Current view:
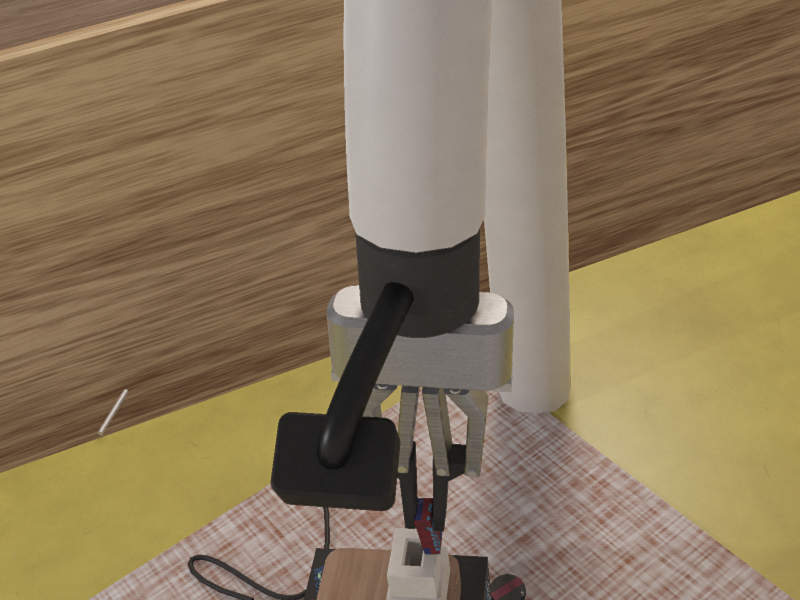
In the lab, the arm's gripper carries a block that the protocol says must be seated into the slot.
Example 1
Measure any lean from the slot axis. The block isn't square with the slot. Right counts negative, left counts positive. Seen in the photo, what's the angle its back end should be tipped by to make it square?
-6°

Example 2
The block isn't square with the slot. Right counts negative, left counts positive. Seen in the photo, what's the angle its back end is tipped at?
6°

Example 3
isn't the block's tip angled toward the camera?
no

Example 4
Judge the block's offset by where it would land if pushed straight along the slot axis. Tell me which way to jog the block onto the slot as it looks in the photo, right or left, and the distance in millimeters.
Left, 11.4 millimeters

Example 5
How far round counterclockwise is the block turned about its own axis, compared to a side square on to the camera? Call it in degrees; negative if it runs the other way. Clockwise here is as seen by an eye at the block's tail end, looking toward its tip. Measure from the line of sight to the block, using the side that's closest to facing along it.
-21

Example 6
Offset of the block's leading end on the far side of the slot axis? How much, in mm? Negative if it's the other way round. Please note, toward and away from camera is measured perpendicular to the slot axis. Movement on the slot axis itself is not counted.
2.3

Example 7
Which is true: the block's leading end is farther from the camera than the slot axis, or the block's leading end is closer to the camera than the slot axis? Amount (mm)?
2.3 mm farther
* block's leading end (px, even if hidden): (434, 542)
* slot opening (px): (414, 552)
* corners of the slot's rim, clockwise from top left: (407, 539), (424, 540), (420, 564), (403, 564)
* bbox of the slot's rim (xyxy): [403, 539, 424, 564]
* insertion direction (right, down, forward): [0.10, 0.76, 0.64]
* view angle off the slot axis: 37 degrees
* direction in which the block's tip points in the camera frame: [0.19, 0.71, 0.68]
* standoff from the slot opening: 2.5 mm
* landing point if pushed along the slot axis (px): (434, 545)
